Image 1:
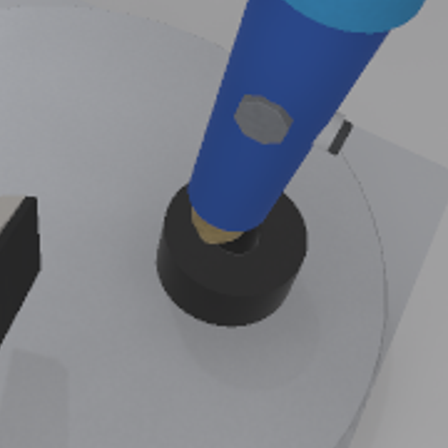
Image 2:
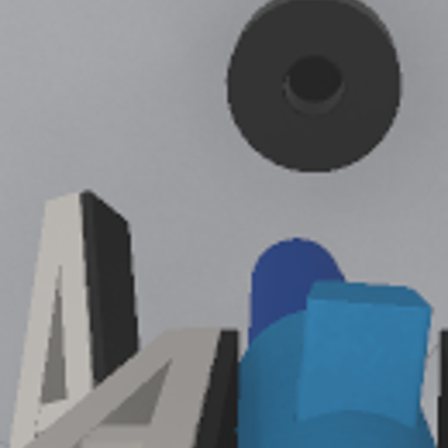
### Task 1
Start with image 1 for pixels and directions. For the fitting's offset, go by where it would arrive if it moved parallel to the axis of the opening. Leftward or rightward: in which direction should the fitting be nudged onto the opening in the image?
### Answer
Rightward

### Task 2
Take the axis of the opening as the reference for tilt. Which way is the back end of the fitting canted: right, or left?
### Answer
It's canted right.

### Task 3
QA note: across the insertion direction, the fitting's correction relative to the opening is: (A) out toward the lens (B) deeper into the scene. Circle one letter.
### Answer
B
